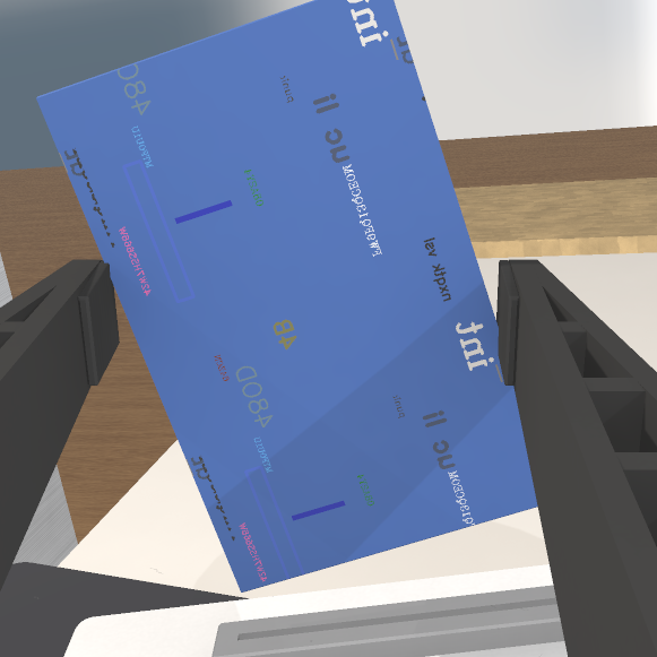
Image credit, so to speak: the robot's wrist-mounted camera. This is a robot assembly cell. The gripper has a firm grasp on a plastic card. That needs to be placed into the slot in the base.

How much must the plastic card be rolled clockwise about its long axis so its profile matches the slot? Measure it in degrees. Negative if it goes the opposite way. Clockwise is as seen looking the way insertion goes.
0

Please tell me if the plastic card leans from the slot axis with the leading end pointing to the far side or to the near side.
Near side

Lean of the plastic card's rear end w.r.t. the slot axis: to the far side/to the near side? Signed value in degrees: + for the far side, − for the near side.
5

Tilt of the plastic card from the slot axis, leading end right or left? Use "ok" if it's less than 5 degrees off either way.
Right

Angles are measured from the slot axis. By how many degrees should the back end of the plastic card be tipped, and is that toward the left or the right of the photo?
10°, toward the right.

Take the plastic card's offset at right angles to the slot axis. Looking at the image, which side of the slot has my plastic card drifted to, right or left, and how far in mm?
Right, 1 mm

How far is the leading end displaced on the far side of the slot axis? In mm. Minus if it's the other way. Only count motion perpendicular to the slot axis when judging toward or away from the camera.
2
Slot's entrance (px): [399, 618]
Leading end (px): [395, 547]
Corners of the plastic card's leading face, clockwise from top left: [249, 588], [545, 502], [546, 505], [249, 591]
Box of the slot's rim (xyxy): [240, 597, 561, 640]
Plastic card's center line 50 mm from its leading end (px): [292, 267]
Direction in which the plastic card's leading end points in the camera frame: [0.32, 0.91, 0.26]
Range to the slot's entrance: 19.2 cm
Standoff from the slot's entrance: 13 mm
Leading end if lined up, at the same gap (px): [389, 553]
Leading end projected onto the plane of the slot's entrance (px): [405, 612]
